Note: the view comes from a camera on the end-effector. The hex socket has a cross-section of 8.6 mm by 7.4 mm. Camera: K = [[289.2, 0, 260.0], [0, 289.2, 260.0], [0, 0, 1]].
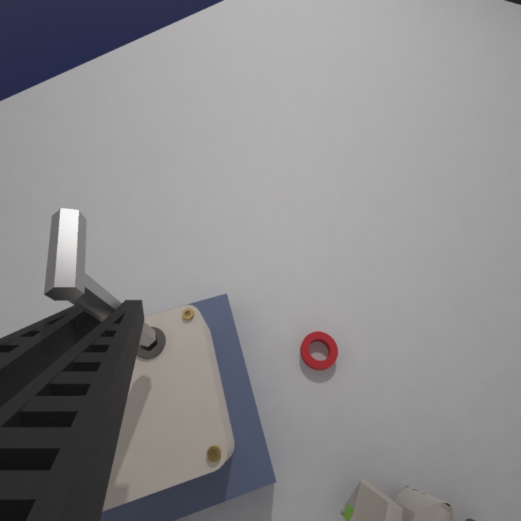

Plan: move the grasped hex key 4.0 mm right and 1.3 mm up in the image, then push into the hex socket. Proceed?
No. That move goes the wrong way. Move the grasped hex key 4.0 mm left and 1.3 mm up in the image. Then push it straight in.
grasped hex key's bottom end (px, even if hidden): [147, 337]
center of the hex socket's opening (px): [148, 342]
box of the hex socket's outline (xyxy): [140, 333, 157, 350]
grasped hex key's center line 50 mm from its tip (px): [80, 290]
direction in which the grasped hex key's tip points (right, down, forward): [0.01, 0.49, 0.87]
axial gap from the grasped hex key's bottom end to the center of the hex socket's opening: 12.7 mm
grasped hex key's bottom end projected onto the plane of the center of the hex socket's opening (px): [156, 344]
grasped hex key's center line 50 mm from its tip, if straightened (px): [83, 289]
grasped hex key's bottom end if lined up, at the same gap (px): [138, 334]
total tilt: 1°
